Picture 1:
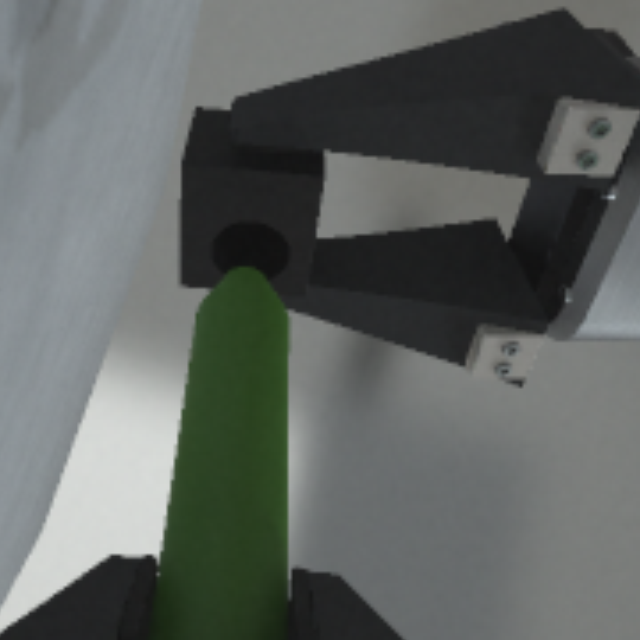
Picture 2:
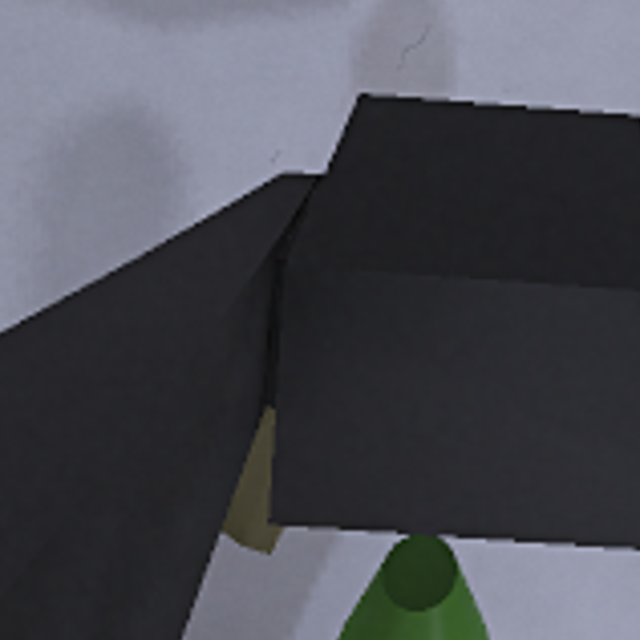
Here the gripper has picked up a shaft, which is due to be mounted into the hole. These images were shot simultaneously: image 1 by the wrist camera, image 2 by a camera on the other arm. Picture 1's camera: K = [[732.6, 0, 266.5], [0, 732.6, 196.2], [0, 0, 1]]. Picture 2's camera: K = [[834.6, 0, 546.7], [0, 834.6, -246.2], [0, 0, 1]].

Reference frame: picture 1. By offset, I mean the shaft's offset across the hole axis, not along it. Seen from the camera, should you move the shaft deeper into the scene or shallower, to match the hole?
Deeper

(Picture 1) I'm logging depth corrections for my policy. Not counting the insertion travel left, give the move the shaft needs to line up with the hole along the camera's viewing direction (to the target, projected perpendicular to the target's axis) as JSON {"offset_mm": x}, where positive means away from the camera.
{"offset_mm": 10.3}
